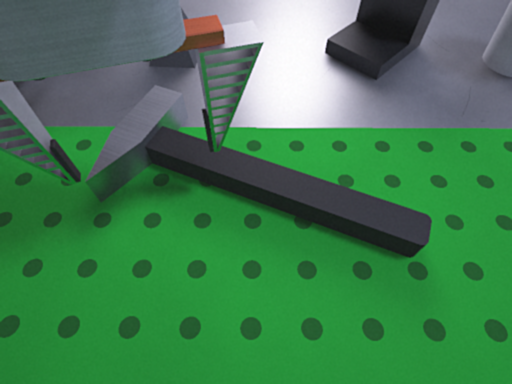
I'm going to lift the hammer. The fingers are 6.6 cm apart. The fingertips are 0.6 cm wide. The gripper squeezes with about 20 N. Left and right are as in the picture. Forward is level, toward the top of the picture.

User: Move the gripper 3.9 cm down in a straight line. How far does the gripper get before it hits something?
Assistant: About 2.2 cm
